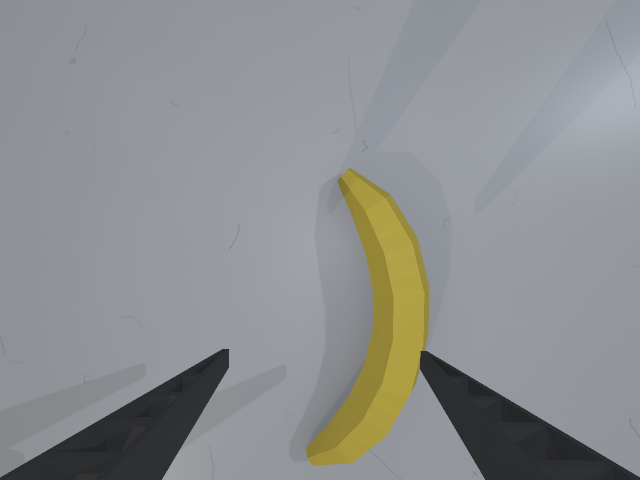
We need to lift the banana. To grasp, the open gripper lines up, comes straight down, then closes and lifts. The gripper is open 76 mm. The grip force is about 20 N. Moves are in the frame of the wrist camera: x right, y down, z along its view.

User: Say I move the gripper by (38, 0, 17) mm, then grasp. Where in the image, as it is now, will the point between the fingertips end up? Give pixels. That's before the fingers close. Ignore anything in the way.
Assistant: (406, 343)

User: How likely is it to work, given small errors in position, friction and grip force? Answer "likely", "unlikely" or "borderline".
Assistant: unlikely
